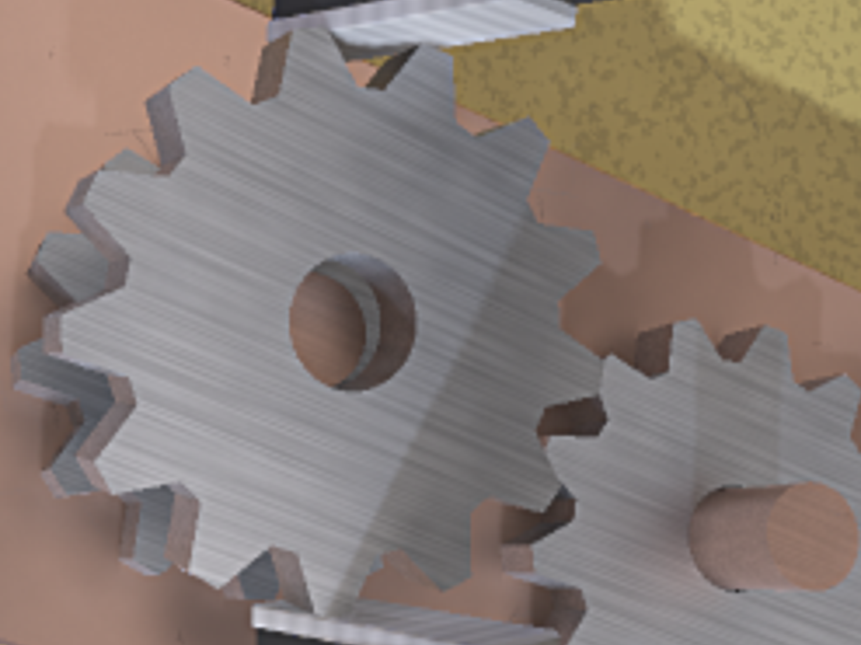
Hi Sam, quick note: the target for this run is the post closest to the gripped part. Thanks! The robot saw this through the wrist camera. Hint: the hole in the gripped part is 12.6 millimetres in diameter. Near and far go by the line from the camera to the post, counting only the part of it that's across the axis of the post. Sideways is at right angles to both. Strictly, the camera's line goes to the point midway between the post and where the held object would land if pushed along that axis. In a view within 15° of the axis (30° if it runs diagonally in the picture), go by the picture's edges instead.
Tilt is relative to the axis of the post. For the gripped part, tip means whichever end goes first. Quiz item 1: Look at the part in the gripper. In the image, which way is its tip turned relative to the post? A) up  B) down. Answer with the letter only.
A
